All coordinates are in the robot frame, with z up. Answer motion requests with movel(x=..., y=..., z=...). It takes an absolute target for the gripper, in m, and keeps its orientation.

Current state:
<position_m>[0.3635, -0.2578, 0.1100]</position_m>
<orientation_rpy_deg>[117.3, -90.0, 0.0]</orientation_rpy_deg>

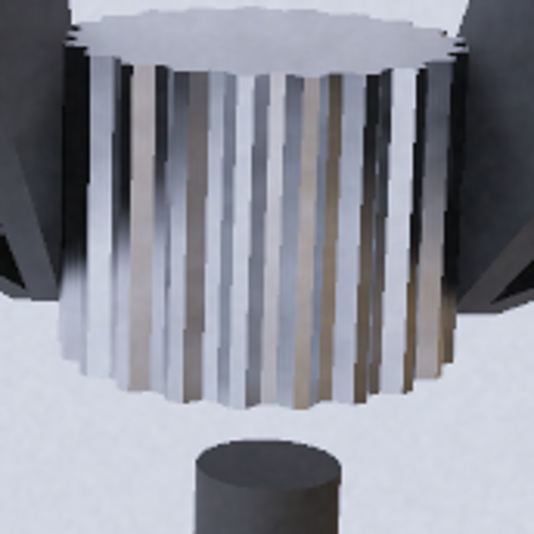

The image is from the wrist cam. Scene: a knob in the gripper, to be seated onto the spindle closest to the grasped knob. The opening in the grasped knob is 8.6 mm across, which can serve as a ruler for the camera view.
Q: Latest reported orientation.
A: [117.3, -90.0, 0.0]
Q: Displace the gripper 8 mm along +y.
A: movel(x=0.3635, y=-0.2498, z=0.1100)
